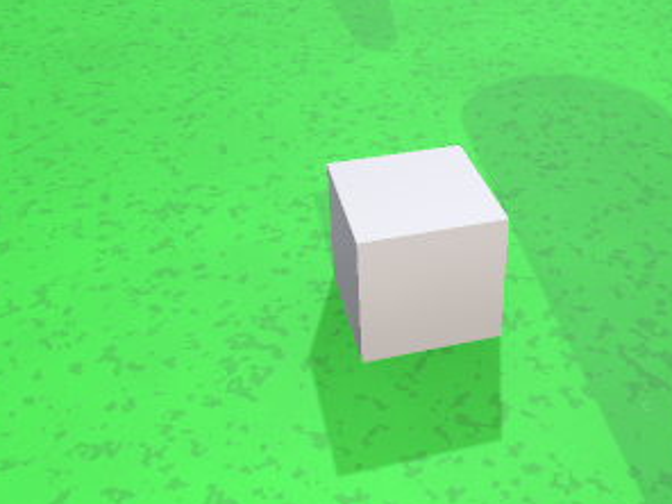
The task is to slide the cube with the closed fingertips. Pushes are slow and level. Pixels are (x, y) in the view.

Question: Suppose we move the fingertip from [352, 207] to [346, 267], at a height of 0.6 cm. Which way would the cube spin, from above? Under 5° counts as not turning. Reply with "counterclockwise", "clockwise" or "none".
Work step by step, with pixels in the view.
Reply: In the view, it goes mostly down.
The center of mass is at [413, 249]. Projected to the push's height, it's at [412, 283].
The push's line passes left of the center of mass.
Pushing down, left of the center of mass, turns it counterclockwise.
Answer: counterclockwise
